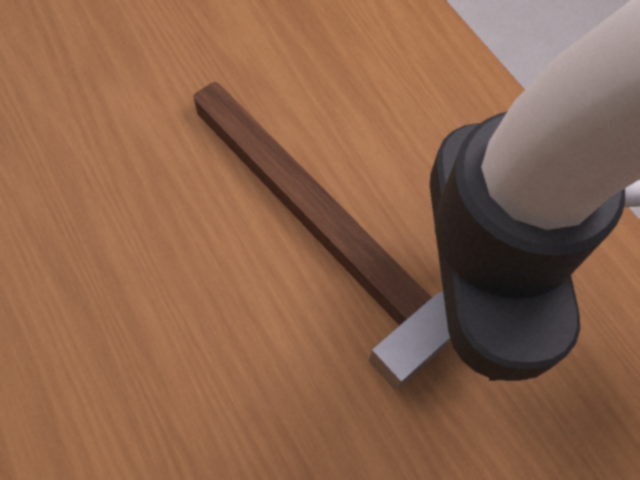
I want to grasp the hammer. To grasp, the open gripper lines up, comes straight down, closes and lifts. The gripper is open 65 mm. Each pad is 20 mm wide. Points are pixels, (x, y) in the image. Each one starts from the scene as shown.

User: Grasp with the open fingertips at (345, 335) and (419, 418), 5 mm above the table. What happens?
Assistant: It's held firmly, and lifts cleanly.

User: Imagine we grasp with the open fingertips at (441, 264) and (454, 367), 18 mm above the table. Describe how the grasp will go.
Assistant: It's held firmly, and lifts cleanly.
